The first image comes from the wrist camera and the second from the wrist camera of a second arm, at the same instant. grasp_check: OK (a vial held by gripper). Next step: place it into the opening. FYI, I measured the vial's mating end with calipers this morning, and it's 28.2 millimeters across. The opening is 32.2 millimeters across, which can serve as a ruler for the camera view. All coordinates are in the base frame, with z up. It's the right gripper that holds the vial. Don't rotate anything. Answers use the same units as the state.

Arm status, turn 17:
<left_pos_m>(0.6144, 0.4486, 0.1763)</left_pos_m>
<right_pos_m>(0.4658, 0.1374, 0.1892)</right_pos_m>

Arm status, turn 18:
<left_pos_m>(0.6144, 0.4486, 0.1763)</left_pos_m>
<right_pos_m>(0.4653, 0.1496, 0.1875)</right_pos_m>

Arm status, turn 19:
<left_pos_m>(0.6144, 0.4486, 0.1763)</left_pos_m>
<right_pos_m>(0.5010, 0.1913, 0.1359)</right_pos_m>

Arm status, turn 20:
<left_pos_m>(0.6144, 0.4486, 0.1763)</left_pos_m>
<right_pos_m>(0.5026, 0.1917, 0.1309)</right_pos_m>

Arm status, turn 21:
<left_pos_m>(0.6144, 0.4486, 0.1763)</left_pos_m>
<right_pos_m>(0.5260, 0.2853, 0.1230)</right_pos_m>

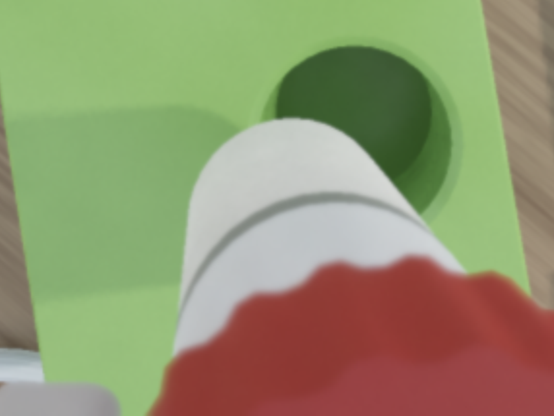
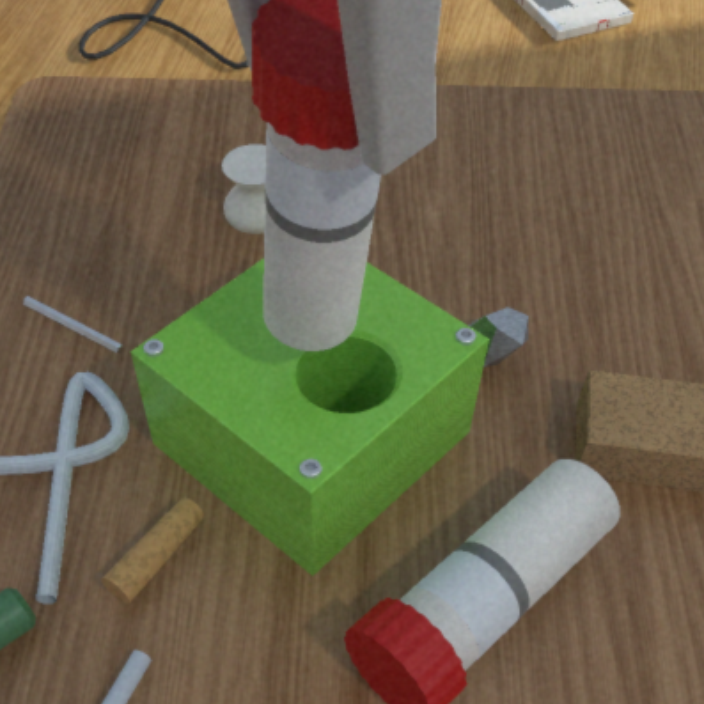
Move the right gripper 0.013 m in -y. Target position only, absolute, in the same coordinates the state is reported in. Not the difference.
(0.5260, 0.2723, 0.1230)

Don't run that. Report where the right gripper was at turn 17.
(0.4658, 0.1374, 0.1892)

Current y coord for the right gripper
0.2853 m
